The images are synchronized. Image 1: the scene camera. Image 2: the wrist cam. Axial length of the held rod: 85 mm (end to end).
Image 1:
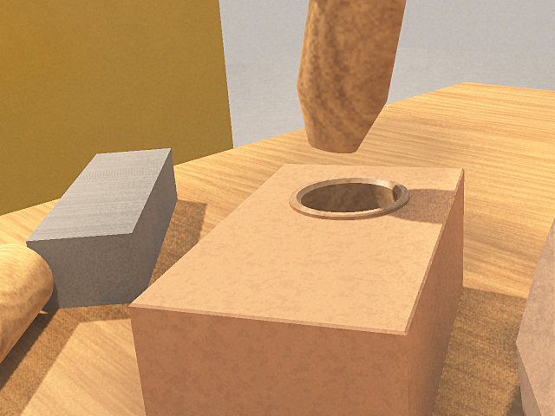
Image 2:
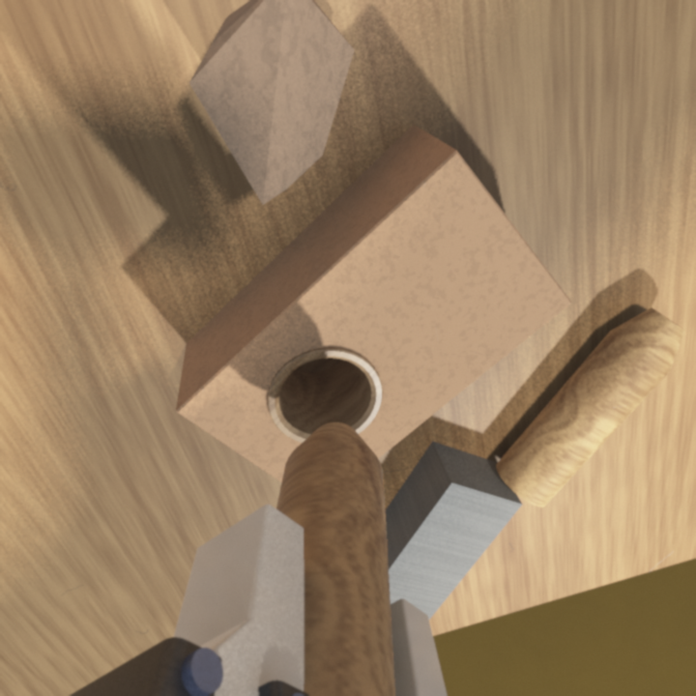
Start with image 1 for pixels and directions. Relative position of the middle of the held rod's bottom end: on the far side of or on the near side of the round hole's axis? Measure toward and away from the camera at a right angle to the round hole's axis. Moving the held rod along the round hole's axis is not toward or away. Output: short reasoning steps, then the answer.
Image 1: leading end at (332, 146), round hole at (348, 194)
Image 2: leading end at (336, 443), round hole at (326, 400)
Let g be the gap along the axis, d the offset away from image 1's camera, and s the offset to the right in image 1
s ≈ -3.8 mm
In image 1 it looks 13.4 mm out along the axis: 0.95 g + 0.33 d = 13.4
In image 2 it looks -0.1 mm across the axis (right is positive): -0.67 d - 0.74 s = -0.1
Solving: g = 12.6 mm, d = 4.3 mm
=> far side

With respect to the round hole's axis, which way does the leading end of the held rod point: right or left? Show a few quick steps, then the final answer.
Leading end at (332, 146)
30 mm back along its center line: (351, 36)
If it were straight, that would be at (327, 36)
The difference has a component of 24.1 px right
At about 3.82 px/mm, that's 24.1 / 3.82 = 6.3 mm
Its rear end leans asin(6.3 / 30) = 12° that way, so its leading end points left
=> left

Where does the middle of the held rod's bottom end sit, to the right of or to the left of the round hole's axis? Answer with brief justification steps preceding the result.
Leading end at (332, 146), round hole at (348, 194)
Gap along the axis ≈ 12.7 mm
Pushed straight in, it lands at (334, 189)
Its miss has a component of 13.6 px left
Scale that way ≈ 3.59 px/mm
Offset = 13.6 / 3.59 = 3.8 mm
=> left
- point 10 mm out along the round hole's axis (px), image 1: (347, 159)
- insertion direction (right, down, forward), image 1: [0.08, 0.94, 0.34]
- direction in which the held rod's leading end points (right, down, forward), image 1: [-0.14, 0.93, 0.34]
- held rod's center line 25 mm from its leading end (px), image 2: (331, 503)
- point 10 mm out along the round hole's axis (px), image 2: (331, 421)
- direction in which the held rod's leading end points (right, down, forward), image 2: [0.02, -0.41, 0.91]
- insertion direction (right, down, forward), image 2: [-0.17, -0.49, 0.85]
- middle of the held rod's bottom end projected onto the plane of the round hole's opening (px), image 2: (329, 416)
